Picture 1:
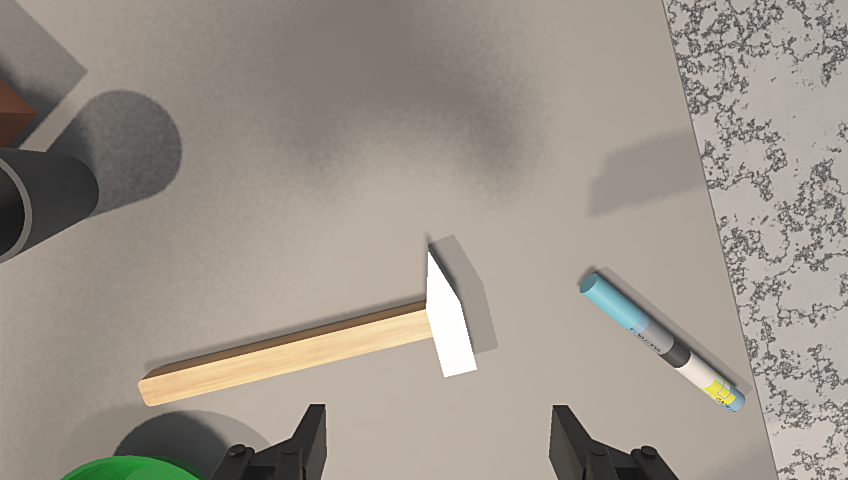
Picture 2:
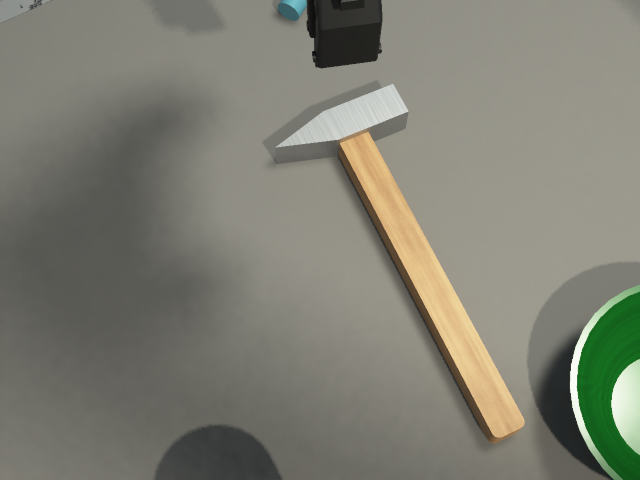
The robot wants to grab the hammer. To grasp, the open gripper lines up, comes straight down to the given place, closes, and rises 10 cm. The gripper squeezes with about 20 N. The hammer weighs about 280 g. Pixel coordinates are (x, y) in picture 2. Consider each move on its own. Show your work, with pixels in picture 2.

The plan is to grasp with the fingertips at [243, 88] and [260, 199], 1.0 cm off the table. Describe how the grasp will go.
Way in: clear.
Between the pads: nothing. They close 0.3 cm to the side of it.
Answer: The fingers miss it, and close on air.

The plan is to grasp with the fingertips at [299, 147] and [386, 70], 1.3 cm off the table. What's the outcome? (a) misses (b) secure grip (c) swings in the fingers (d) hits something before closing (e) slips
Way in: a finger hits the hammer at [291, 135].
Answer: d

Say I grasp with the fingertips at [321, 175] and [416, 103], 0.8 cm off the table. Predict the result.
Way in: clear.
The fingers overlap it by 1.4 cm from their tips.
Width at the pads: 5.5 cm
Once gripped, the pads press on it about 15° from head-on.
Weight: about 280 g
Center of mass: [360, 145], 1.0 cm horizontally from the middle of where it's gripped
The pads can hold that.
Answer: It's held firmly, and lifts cleanly.

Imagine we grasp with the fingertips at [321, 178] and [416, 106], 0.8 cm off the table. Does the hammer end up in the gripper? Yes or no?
Way in: clear.
The fingers overlap it by 1.4 cm from their tips.
Width at the pads: 5.3 cm
Once gripped, the pads press on it about 15° from head-on.
Weight: about 280 g
Center of mass: [360, 145], 1.0 cm horizontally from the middle of where it's gripped
The pads can hold that.
Answer: Yes

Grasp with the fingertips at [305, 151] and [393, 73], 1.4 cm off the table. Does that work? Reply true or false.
Way in: a finger hits the hammer at [294, 135].
Answer: false

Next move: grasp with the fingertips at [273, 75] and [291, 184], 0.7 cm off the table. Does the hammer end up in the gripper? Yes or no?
Way in: clear.
The fingers overlap it by 1.5 cm from their tips.
Width at the pads: 0.9 cm
Once gripped, the pads press on it about 15° from head-on.
Weight: about 280 g
Center of mass: [360, 145], 4.4 cm horizontally from the middle of where it's gripped
The pads can hold that.
Answer: Yes
